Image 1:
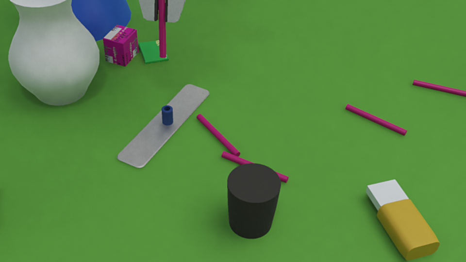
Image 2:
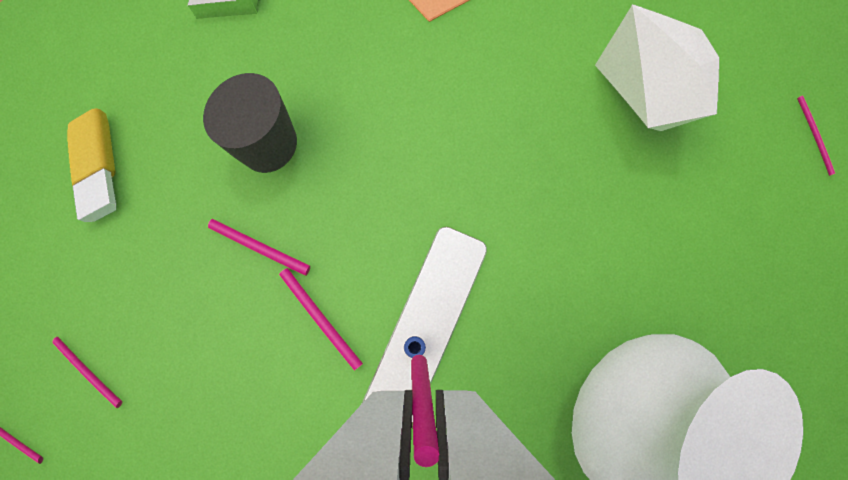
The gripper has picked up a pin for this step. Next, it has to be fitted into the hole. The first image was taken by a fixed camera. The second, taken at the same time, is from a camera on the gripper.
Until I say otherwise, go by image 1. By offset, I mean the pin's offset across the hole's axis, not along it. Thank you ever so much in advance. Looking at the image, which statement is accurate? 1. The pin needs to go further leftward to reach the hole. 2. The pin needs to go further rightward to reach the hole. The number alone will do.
2

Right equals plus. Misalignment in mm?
-1 mm

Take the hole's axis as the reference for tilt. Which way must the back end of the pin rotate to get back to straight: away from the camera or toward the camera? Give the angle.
Toward the camera, 16°

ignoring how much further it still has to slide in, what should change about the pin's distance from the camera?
make it closer
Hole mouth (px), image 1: [167, 108]
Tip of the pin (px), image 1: [162, 56]
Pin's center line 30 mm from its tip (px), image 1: [161, 11]
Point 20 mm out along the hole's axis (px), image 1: [166, 85]
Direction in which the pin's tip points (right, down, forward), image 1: [-0.04, 0.90, 0.44]
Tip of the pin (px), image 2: [419, 362]
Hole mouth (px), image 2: [414, 347]
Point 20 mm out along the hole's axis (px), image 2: [414, 350]
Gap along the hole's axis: 42 mm
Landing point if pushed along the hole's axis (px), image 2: [418, 353]
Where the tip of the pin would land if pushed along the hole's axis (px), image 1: [165, 106]

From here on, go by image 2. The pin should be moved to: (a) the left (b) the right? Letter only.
a

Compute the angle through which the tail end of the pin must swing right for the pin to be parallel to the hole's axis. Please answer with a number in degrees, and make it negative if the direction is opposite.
-1
